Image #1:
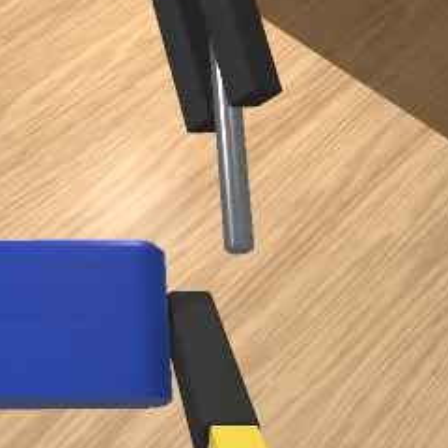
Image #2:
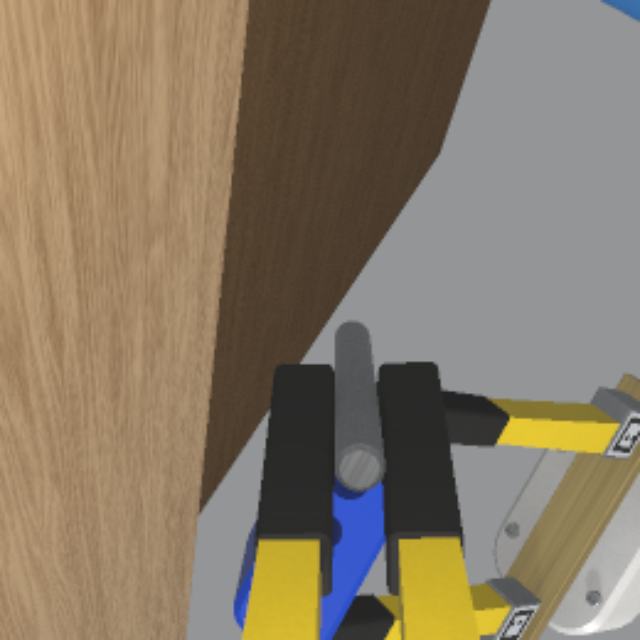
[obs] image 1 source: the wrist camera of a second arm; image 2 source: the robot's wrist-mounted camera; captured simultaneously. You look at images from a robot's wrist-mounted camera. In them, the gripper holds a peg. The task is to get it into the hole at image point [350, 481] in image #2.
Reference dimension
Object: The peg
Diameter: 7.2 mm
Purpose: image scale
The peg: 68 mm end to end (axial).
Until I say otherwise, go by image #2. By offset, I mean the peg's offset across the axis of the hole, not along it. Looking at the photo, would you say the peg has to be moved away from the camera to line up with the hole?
Yes
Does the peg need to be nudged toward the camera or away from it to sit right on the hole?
Away from it
